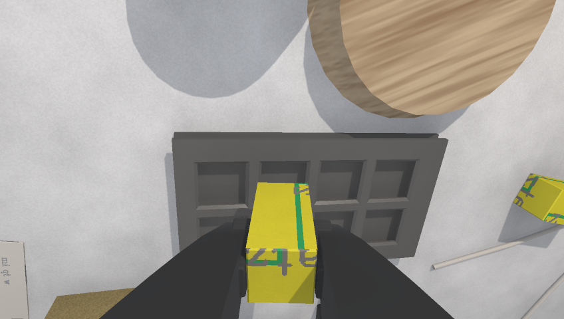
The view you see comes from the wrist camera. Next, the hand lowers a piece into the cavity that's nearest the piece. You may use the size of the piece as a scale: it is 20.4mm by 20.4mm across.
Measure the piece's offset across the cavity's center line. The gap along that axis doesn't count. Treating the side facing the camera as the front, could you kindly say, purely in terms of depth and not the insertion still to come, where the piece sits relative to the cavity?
In front of it
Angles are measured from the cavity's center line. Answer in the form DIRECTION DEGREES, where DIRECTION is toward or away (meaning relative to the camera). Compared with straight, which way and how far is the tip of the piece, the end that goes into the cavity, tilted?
away 6
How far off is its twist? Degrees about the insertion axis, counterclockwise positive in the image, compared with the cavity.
+3
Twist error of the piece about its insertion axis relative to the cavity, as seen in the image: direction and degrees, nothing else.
counterclockwise 3°
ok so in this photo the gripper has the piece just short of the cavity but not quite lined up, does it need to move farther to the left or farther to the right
farther to the right
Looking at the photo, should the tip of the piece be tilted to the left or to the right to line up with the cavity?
To the left.
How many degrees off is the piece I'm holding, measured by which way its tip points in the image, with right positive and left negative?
10°
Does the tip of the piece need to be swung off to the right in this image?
No.
